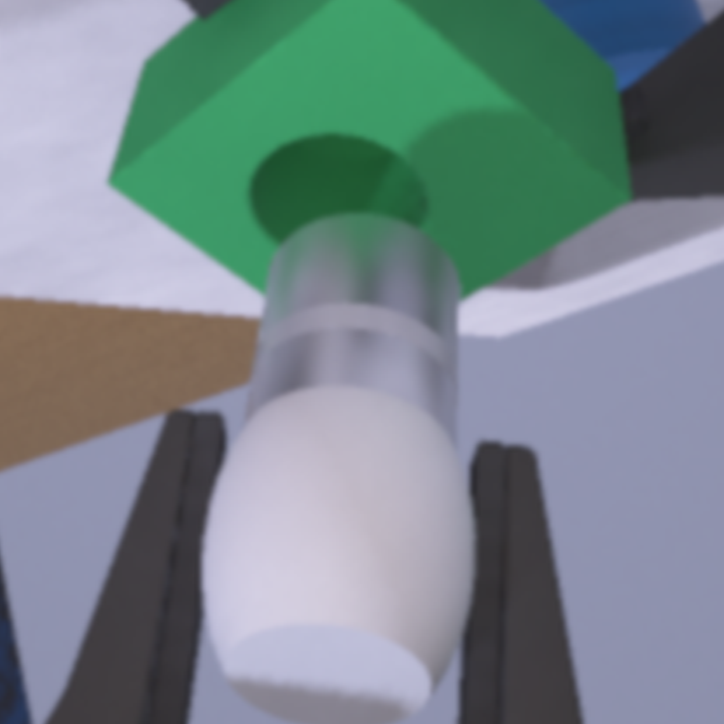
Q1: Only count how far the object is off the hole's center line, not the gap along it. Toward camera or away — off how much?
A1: 5.0 mm toward the camera.

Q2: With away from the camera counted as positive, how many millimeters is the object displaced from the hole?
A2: -5.0 mm

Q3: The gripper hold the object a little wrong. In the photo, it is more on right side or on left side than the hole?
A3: Right side

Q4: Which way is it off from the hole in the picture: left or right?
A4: Right
